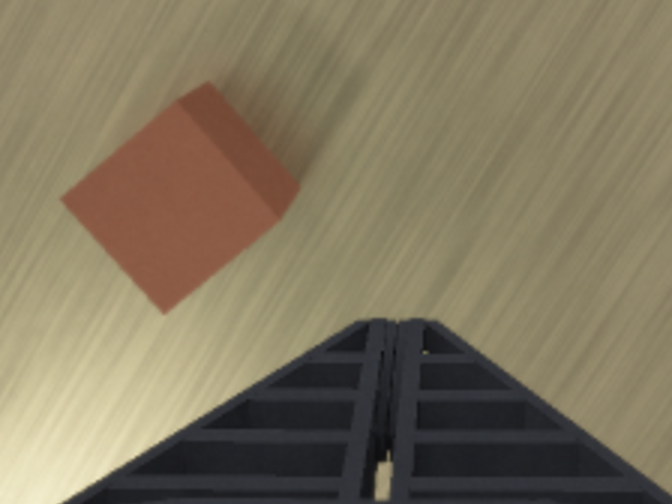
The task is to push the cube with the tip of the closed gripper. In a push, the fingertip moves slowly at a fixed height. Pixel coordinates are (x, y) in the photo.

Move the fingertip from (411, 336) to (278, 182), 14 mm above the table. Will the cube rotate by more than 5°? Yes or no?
Yes
